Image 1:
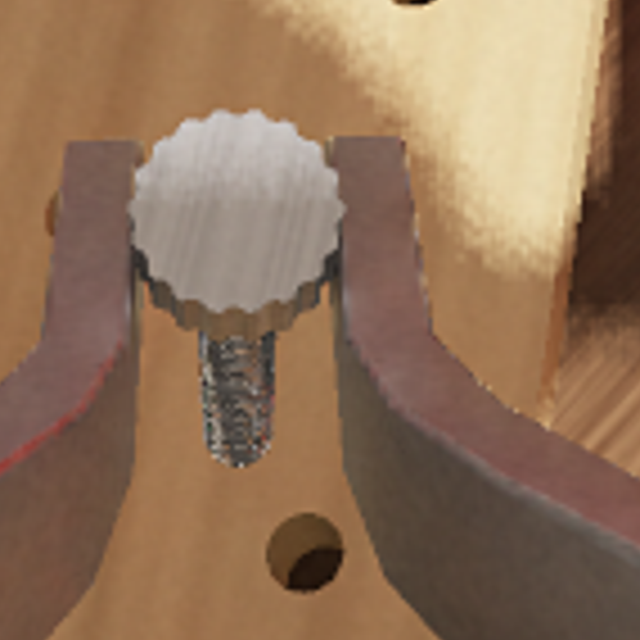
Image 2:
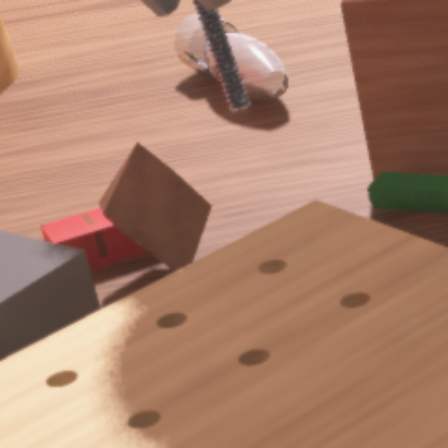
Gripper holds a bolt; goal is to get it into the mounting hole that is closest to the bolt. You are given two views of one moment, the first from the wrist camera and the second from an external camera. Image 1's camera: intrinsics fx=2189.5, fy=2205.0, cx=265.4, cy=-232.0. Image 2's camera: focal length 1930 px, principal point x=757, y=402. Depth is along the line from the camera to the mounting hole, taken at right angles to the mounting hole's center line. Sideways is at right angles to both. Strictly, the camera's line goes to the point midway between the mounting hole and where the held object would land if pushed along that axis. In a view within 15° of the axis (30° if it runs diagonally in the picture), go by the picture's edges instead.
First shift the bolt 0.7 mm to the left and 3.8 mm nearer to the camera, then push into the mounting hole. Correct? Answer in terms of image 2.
No. Tilt the bolt's tail end 6.3° to the right and 11.4° nearer to the camera, pivoting on its lower end. Then make that move, and guide it straight in.
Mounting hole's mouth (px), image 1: x=304, y=552
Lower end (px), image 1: x=238, y=434
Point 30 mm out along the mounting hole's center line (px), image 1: x=202, y=381
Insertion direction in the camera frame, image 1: [0.21, 0.60, 0.77]
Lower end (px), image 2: x=241, y=108
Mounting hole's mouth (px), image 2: x=272, y=266
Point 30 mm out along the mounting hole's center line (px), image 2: x=238, y=116
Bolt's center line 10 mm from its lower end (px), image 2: x=222, y=53
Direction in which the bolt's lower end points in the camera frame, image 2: [0.22, 0.89, 0.39]
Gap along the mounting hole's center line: 29.9 mm
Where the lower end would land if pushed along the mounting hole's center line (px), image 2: x=274, y=256
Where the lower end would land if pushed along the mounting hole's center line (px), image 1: x=336, y=599
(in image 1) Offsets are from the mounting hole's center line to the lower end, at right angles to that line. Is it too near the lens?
Yes
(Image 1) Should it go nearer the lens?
No
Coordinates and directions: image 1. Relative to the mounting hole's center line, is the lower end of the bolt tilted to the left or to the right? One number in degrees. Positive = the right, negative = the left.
-8.9
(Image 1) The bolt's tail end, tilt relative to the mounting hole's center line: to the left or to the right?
Right
